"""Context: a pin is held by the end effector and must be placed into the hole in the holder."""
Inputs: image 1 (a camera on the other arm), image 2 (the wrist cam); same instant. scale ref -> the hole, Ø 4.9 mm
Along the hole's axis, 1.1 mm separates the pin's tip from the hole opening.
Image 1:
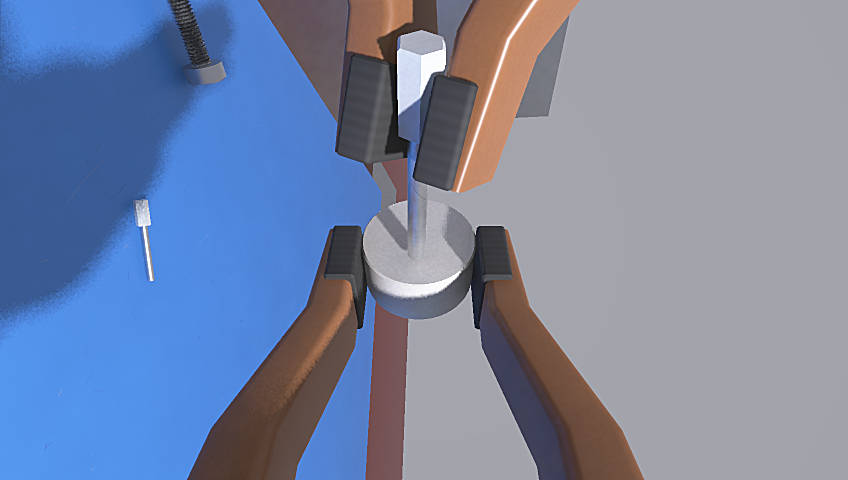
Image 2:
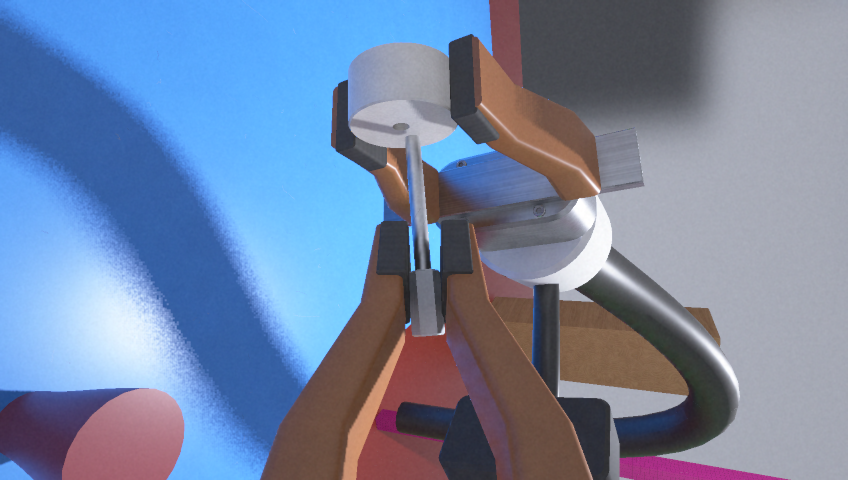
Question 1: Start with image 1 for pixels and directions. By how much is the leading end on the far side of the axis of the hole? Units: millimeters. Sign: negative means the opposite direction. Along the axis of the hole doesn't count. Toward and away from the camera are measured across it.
-6.3
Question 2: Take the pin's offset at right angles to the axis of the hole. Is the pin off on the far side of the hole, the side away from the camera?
No
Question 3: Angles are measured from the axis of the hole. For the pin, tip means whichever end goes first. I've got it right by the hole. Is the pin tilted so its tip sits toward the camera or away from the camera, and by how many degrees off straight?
Tip away from the camera, 2.4°
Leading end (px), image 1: [416, 253]
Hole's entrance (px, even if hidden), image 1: [416, 237]
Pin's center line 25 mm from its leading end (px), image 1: [418, 184]
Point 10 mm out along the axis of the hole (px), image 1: [416, 211]
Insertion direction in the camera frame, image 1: [0.00, 0.65, 0.76]
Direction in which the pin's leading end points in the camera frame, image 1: [-0.03, 0.62, 0.79]
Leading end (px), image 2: [412, 138]
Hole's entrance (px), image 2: [401, 126]
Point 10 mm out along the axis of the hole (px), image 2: [402, 159]
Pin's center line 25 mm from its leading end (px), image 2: [419, 220]
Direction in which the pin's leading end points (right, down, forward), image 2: [-0.08, -0.98, 0.18]
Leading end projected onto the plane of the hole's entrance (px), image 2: [412, 134]
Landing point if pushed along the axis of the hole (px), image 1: [416, 255]
